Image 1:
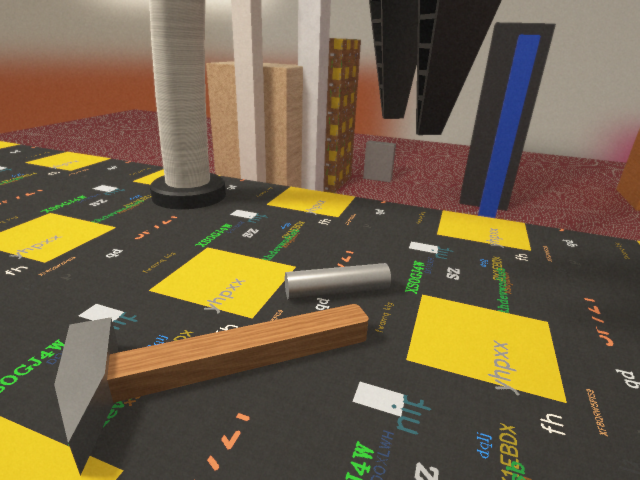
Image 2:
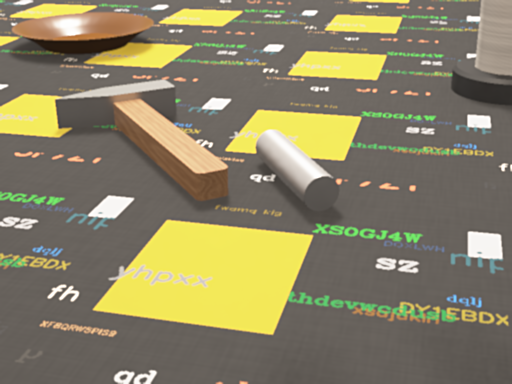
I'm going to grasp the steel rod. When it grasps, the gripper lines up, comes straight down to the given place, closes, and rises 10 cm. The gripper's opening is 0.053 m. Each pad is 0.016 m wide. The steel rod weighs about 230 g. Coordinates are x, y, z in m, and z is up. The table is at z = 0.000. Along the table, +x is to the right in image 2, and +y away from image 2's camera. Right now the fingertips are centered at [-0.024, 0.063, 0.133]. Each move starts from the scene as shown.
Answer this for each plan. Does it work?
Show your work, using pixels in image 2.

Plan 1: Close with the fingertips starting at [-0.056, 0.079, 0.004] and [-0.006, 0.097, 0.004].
Open fingertips: [262, 195] and [344, 181]
Their height above the table: 0.004 m
Way in: clear.
The fingers overlap it by 0.017 m from their tips.
Width at the pads: 0.021 m
Once gripped, the pads press on it head-on.
Weight: about 230 g
Center of mass: [294, 167], 0.017 m horizontally from the middle of where it's gripped
The pads can hold that.
Answer: Yes

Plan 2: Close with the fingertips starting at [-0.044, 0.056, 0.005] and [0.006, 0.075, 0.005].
Open fingertips: [283, 209] and [369, 194]
Their height above the table: 0.005 m
Way in: clear.
The fingers overlap it by 0.016 m from their tips.
Width at the pads: 0.020 m
Once gripped, the pads press on it head-on.
Weight: about 230 g
Center of mass: [294, 167], 0.040 m horizontally from the middle of where it's gripped
The pads can hold that.
Answer: Yes

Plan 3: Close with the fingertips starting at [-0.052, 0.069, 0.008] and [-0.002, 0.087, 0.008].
Open fingertips: [268, 196] and [353, 182]
Their height above the table: 0.008 m
Way in: clear.
The fingers overlap it by 0.014 m from their tips.
Width at the pads: 0.021 m
Once gripped, the pads press on it head-on.
Weight: about 230 g
Center of mass: [294, 167], 0.028 m horizontally from the middle of where it's gripped
The pads can hold that.
Answer: Yes
